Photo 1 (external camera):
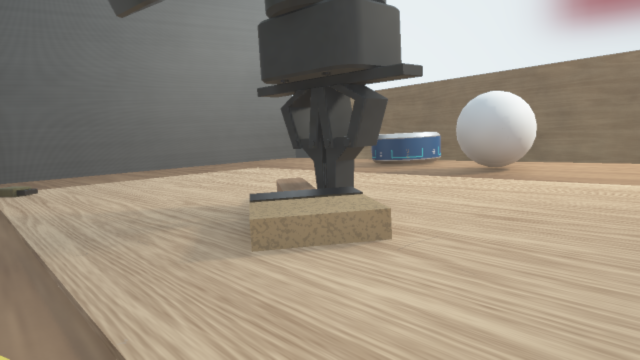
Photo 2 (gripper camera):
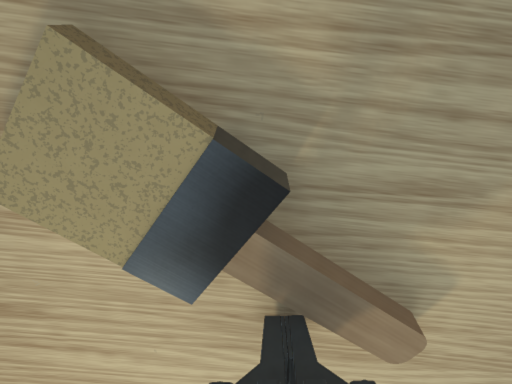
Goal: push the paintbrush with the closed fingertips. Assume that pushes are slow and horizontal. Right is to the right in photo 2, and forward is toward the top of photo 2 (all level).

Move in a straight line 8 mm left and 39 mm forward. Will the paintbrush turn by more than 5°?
Yes
